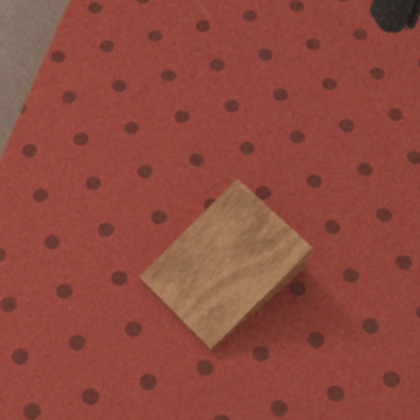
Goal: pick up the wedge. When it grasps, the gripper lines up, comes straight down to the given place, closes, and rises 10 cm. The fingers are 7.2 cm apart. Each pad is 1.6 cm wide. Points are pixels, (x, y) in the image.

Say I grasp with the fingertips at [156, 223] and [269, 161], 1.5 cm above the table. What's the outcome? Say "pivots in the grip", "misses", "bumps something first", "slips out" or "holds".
slips out
